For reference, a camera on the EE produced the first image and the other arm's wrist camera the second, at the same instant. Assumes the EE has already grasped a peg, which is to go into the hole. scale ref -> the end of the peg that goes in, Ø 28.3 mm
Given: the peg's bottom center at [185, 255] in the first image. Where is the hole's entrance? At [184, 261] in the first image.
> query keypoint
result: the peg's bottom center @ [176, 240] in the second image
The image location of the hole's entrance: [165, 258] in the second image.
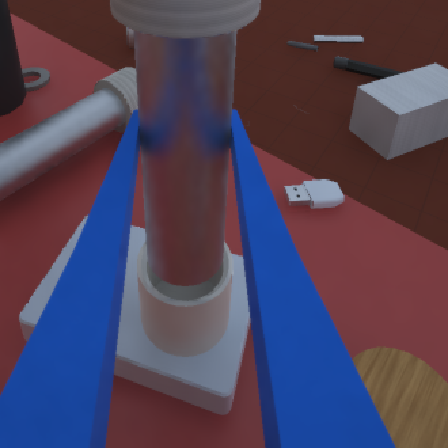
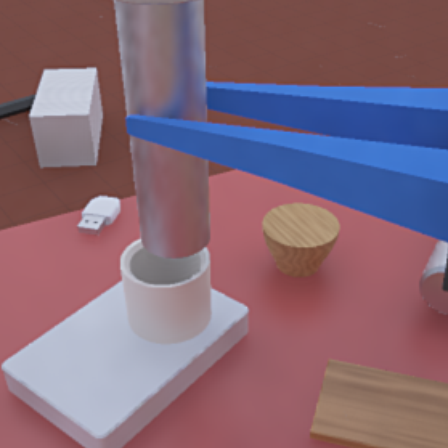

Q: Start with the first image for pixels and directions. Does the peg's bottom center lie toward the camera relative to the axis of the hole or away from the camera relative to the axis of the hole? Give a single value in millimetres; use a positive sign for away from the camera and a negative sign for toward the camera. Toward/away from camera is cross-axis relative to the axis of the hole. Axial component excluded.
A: -5.7

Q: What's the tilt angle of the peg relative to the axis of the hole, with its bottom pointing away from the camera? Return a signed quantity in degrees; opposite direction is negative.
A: 0

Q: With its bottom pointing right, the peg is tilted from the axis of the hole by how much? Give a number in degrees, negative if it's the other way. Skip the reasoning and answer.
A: 0

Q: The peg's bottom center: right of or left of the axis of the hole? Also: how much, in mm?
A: right, 0.1 mm
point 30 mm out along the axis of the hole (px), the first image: [184, 206]
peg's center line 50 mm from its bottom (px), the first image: [185, 150]
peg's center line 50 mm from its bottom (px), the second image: [168, 129]
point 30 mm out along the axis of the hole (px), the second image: [160, 198]
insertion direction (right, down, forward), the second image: [-0.02, 0.78, 0.62]
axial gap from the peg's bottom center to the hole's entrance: 10.7 mm
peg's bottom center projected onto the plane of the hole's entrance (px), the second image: [177, 261]
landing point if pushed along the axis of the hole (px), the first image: [185, 274]

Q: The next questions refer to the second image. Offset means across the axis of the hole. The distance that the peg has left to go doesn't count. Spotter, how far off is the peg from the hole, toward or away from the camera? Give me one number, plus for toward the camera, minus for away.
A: +2.5 mm

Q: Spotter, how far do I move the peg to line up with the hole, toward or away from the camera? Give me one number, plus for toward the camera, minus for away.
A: -2.5 mm
